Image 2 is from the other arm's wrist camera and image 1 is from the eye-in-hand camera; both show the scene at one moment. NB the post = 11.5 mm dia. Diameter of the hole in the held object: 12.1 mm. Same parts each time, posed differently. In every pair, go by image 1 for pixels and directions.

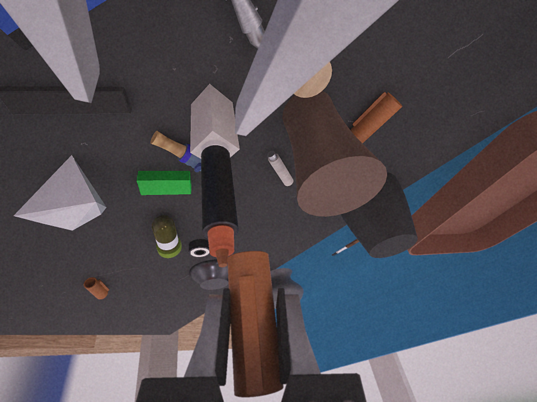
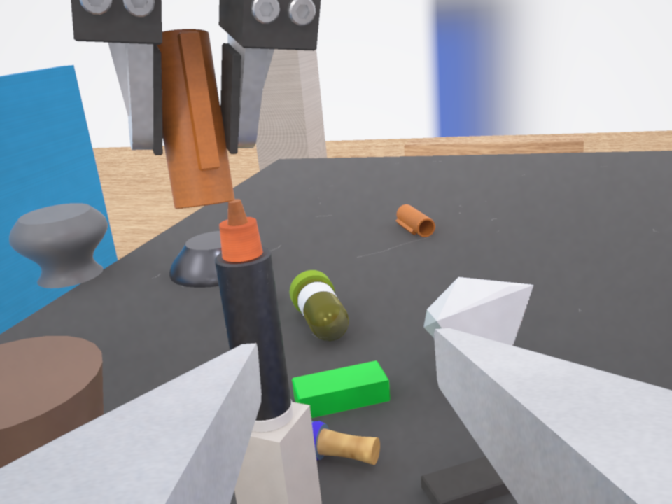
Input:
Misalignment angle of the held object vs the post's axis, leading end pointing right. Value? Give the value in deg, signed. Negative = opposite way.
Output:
2
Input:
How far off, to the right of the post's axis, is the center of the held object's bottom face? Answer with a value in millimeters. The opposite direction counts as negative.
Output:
9.8
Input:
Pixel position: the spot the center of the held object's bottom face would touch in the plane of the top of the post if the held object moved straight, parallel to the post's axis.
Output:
(246, 245)
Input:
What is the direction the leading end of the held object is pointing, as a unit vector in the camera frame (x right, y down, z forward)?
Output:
[-0.11, -0.90, 0.42]

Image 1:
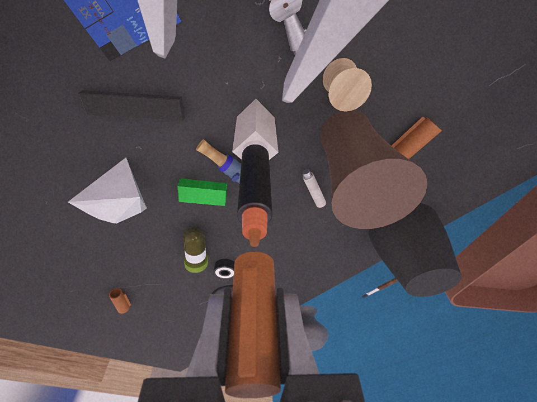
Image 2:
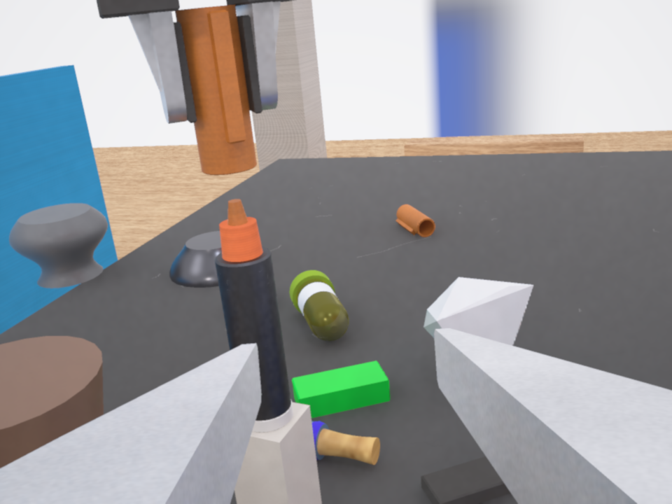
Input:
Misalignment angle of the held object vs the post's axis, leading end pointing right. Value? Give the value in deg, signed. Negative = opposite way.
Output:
0
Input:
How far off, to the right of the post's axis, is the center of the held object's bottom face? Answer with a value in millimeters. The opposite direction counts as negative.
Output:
0.0
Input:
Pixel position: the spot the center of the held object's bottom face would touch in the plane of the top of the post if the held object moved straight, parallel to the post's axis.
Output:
(254, 244)
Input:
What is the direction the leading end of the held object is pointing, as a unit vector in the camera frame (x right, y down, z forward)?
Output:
[-0.03, -0.67, 0.74]

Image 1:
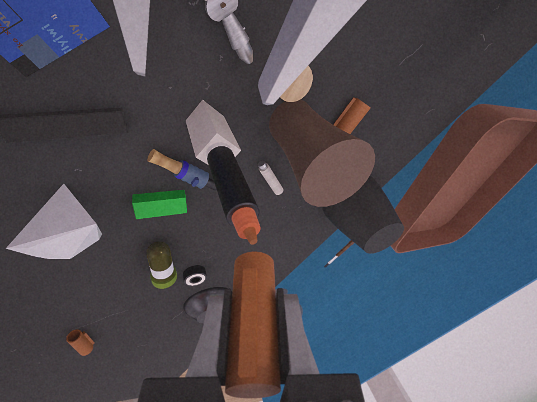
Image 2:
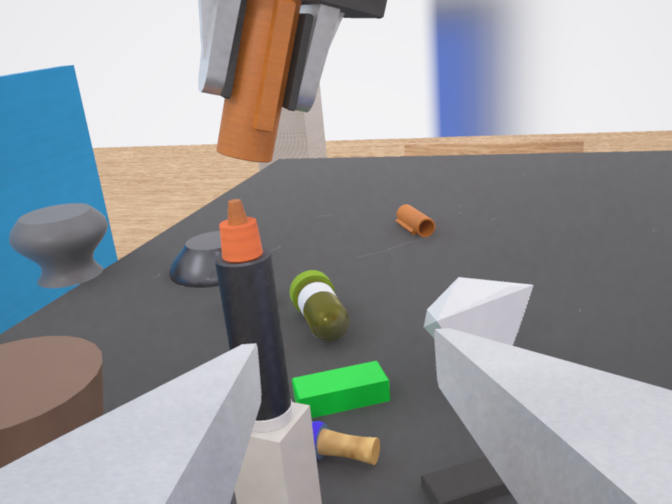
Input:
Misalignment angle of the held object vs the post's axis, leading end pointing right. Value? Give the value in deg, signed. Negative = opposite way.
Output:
17
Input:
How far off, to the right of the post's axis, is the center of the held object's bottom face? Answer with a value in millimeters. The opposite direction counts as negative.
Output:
-2.8
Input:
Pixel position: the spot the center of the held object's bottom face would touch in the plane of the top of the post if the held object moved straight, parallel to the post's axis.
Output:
(245, 238)
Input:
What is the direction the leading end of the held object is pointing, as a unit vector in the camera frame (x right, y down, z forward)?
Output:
[-0.03, -0.67, 0.74]

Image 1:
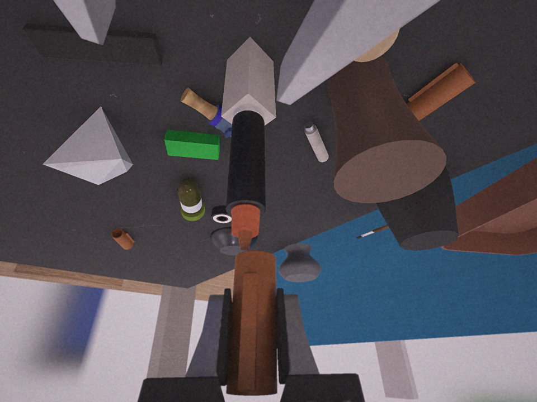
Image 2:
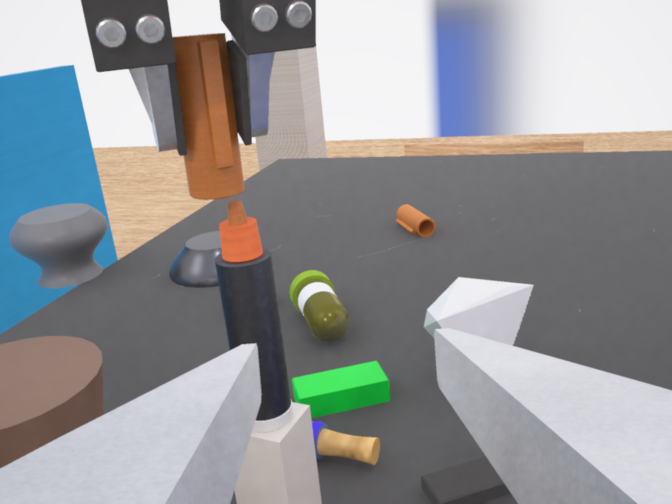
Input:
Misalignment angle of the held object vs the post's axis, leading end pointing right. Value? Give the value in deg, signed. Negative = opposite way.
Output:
1
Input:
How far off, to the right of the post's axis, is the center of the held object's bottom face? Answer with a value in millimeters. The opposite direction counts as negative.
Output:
4.2
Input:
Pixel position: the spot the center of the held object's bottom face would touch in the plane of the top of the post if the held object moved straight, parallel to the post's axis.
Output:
(255, 249)
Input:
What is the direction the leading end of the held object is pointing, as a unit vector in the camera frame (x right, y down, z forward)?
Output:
[0.00, -0.86, 0.51]
